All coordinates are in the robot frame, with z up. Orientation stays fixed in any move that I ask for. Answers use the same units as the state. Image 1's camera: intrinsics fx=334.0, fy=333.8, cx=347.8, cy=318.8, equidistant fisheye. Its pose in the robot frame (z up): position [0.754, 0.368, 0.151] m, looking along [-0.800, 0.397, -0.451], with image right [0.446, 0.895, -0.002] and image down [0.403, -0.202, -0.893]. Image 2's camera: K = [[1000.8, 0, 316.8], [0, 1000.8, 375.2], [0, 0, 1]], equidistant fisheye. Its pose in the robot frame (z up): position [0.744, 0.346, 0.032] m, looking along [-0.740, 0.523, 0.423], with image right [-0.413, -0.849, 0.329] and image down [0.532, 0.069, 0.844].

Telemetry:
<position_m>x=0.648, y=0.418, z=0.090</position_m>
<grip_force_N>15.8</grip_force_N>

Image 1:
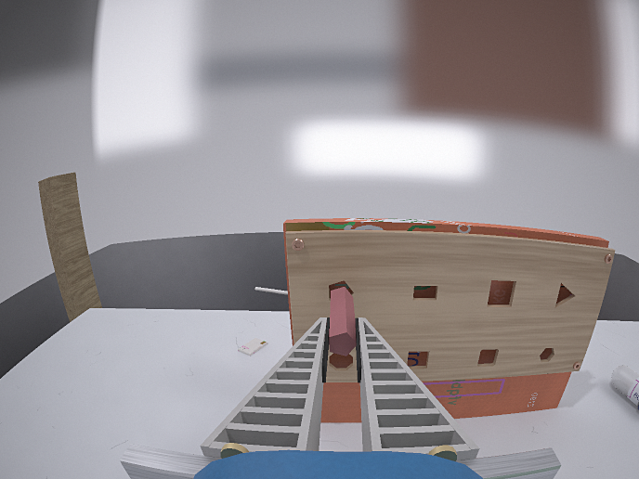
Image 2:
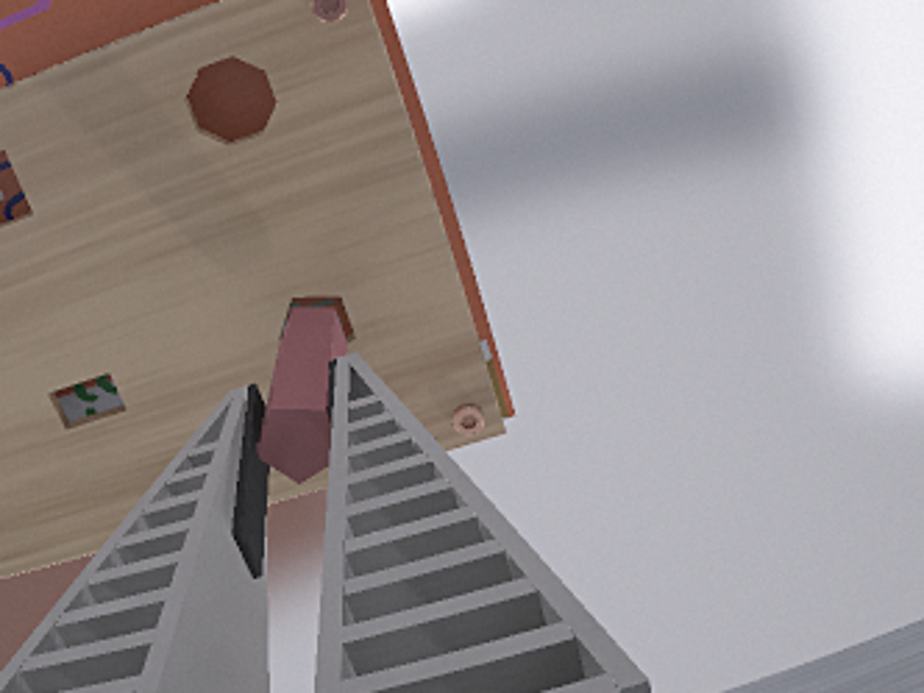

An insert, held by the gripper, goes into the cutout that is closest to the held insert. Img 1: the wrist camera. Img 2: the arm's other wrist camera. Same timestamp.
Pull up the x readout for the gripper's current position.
0.648
